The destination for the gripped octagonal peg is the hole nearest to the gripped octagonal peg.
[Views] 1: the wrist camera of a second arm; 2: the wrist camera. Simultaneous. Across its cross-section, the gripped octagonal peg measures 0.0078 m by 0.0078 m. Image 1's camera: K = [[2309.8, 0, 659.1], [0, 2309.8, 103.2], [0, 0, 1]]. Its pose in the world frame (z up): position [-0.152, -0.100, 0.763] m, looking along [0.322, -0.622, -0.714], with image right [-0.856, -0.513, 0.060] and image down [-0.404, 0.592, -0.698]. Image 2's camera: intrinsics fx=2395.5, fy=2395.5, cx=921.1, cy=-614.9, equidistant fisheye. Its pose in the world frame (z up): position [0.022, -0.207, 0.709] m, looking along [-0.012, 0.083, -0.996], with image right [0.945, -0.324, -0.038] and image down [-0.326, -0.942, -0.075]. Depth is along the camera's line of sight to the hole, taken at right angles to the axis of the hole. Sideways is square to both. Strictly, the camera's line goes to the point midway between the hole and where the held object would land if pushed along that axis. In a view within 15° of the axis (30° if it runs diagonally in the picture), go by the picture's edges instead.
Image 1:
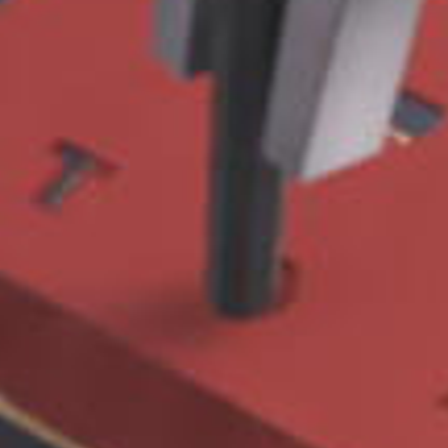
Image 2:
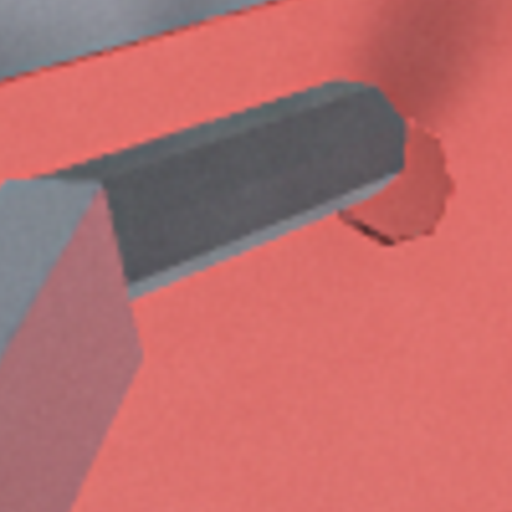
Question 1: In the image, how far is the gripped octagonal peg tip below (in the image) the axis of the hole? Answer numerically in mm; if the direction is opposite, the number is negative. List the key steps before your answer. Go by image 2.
Tip at (354, 137), hole at (390, 179)
Gap along the axis ≈ 3.9 mm
Pushed straight in, it lands at (372, 133)
Its miss has a component of 49.4 px toward the top of the picture
Scale that way ≈ 14.24 px/mm
Offset = 49.4 / 14.24 = 3.5 mm
Answer: -3.5
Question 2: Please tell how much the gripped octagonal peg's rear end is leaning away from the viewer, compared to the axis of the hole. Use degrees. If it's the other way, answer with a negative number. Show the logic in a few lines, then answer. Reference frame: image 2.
If it were straight, the gripped octagonal peg would be seen about 19° from end-on
It's seen about 31° from end-on
Its rear end leans 31 - 19 = 12° away from the viewer, so its tip points toward the viewer
Answer: 12
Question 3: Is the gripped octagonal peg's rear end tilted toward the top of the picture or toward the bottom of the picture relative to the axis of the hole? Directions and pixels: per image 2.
Down
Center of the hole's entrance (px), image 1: (261, 285)
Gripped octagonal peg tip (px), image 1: (240, 290)
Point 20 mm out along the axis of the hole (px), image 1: (233, 190)
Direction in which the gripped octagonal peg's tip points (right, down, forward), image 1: [-0.18, 0.54, 0.82]
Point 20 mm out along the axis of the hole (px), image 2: (292, 208)
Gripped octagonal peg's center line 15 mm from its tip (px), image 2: (243, 180)
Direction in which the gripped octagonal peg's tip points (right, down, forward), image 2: [0.25, 0.10, 0.96]
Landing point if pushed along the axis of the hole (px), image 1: (245, 308)
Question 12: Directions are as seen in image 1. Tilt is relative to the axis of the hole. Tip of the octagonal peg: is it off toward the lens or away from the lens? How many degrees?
Away from the lens, 7°
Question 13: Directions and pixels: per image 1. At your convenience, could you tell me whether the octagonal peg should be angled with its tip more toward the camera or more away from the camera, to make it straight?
Toward
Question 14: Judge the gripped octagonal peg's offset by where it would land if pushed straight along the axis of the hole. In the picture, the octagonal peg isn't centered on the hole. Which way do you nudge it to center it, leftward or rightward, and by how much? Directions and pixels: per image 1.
Rightward, 2.6 mm
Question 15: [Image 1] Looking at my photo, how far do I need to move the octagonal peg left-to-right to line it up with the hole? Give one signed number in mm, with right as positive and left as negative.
+2.6 mm
